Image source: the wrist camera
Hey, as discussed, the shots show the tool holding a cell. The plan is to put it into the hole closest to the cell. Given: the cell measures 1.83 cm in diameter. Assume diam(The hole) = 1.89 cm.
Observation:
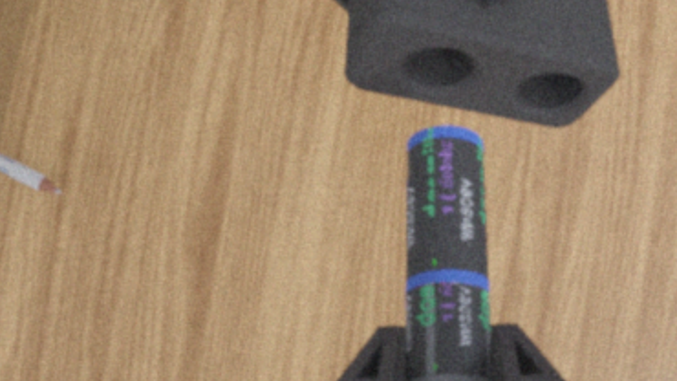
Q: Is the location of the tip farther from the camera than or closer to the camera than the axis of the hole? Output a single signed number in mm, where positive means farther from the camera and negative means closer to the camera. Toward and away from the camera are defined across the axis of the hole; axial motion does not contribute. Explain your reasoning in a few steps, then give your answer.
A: Tip at (445,143), hole at (438,72)
Gap along the axis ≈ 23.8 mm
Pushed straight in, it lands at (443,62)
Its miss has a component of 10.1 px closer to the camera
Scale that way ≈ 2.22 px/mm
Offset = 10.1 / 2.22 = 4.5 mm
So: -4.5
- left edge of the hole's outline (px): (401,73)
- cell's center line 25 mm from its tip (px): (446,240)
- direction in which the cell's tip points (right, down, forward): [-0.01, -0.85, 0.53]
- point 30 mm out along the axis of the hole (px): (439,175)
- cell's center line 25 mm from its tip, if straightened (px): (447,240)
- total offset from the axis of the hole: 4.8 mm
